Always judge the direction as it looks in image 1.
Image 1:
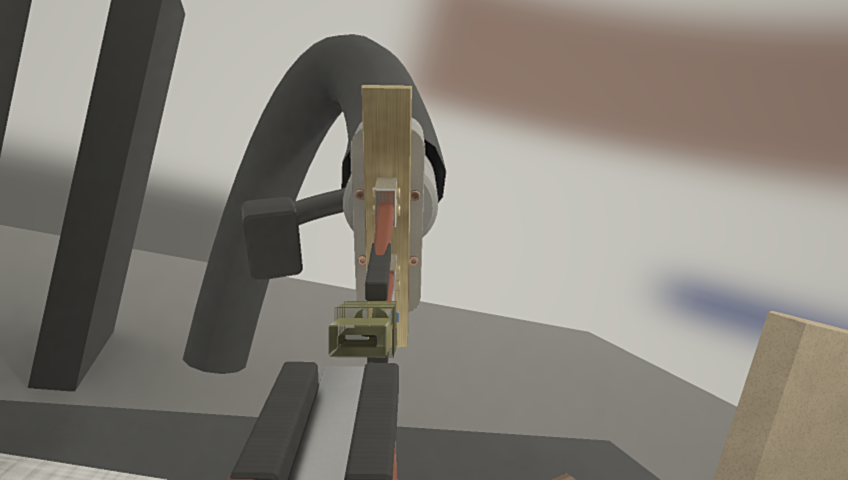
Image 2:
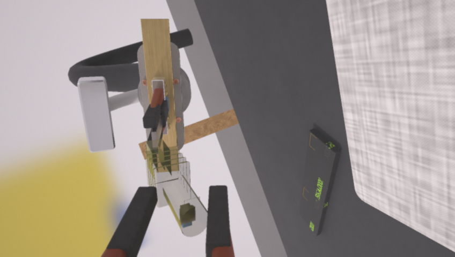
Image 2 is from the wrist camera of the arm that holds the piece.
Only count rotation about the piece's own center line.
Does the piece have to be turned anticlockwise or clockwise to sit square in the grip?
clockwise
